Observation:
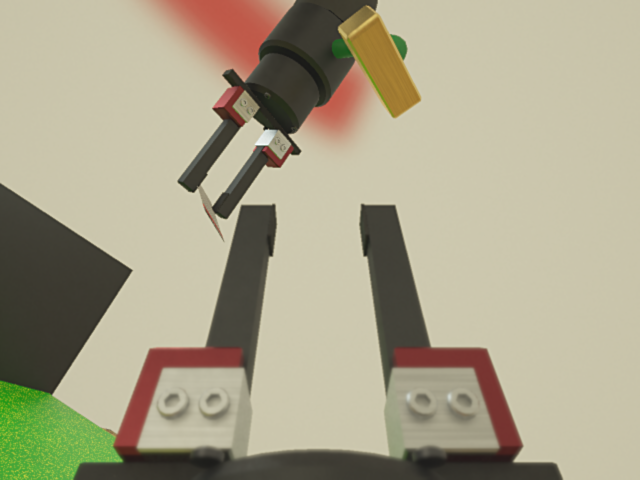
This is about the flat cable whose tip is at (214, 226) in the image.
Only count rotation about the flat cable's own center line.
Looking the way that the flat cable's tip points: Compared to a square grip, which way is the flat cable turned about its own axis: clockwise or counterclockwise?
counterclockwise
